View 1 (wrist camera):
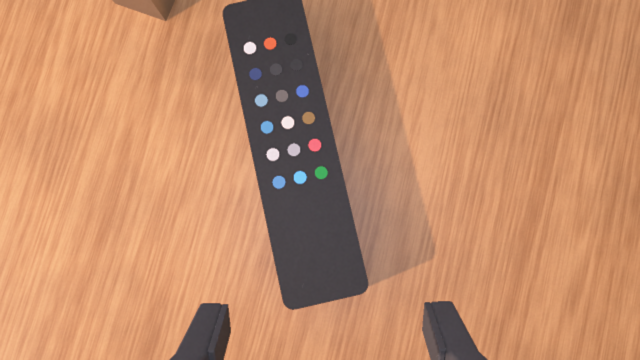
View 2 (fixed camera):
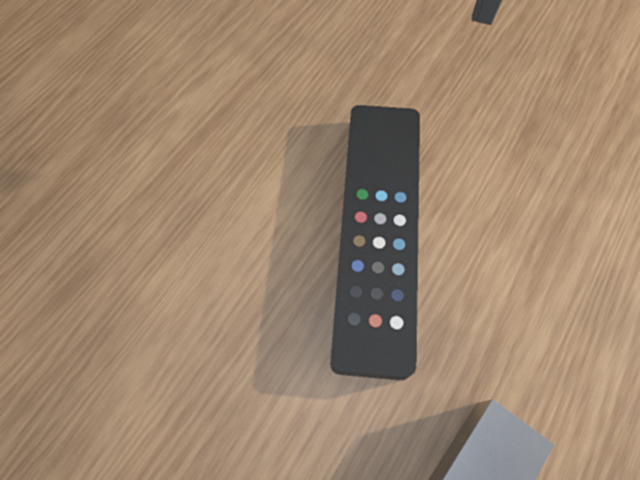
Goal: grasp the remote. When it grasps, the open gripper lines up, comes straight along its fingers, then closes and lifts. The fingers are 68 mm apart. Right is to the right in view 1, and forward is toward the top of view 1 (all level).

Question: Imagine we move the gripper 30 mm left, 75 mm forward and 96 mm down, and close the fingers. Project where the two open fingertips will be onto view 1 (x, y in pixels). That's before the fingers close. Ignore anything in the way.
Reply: [214, 156] and [332, 155]

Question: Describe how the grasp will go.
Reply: A finger hits the remote on the way in.

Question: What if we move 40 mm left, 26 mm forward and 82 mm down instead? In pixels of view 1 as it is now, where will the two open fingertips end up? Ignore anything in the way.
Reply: [187, 243] and [315, 242]

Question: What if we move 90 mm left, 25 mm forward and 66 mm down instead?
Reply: [78, 245] and [214, 244]

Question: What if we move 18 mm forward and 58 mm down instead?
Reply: [255, 260] and [397, 259]

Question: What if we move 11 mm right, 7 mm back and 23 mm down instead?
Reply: [269, 325] and [439, 324]

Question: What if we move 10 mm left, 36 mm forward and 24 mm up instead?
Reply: [186, 211] and [403, 209]

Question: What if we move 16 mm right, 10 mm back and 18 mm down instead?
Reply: [279, 336] and [454, 334]
